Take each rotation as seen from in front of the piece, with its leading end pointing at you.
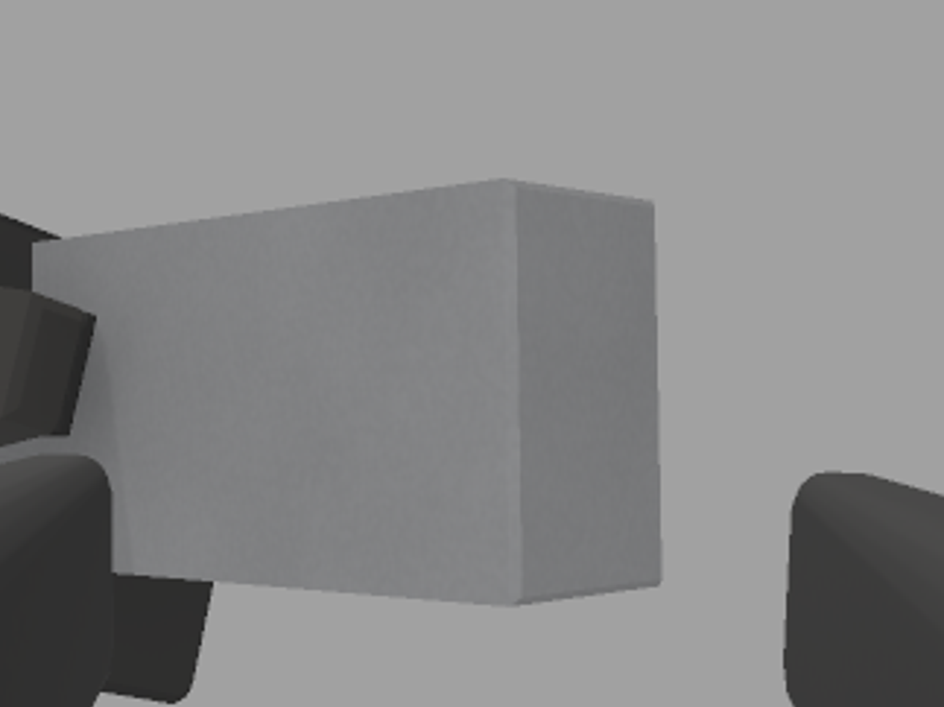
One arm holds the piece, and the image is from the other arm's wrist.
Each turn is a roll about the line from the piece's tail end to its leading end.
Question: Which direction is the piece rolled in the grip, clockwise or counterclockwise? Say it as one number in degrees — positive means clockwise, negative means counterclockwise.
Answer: -16
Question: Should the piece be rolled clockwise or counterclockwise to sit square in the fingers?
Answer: clockwise
